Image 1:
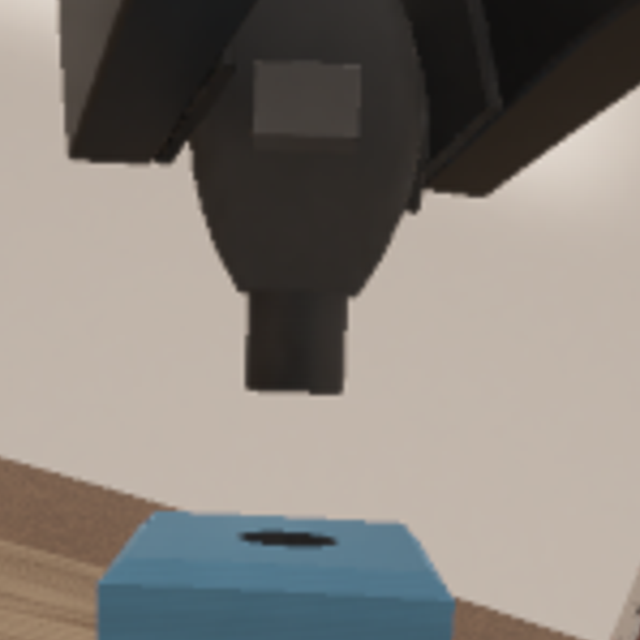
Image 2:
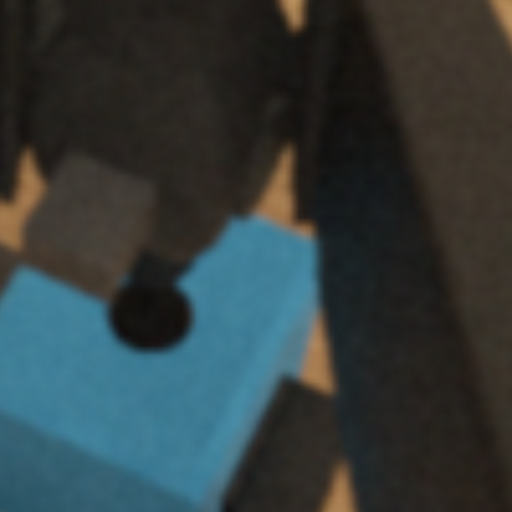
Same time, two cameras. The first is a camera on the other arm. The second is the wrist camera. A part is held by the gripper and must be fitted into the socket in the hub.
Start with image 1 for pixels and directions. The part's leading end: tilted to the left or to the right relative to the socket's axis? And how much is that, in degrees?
right, 1 deg
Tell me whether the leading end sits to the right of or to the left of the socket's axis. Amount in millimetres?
0 mm
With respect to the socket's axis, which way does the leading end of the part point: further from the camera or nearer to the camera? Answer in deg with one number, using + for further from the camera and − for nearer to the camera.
-1
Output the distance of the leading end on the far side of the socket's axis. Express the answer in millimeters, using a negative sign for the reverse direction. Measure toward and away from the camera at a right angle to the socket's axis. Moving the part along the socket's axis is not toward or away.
0
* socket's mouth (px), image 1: (288, 538)
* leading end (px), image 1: (294, 392)
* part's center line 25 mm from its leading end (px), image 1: (306, 77)
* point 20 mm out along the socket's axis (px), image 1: (301, 286)
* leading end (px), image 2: (153, 250)
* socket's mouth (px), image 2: (150, 314)
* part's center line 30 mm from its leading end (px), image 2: (168, 28)
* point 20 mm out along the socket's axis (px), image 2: (159, 198)
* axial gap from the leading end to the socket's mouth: 12 mm
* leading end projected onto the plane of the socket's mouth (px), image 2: (148, 314)
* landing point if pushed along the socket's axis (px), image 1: (286, 538)
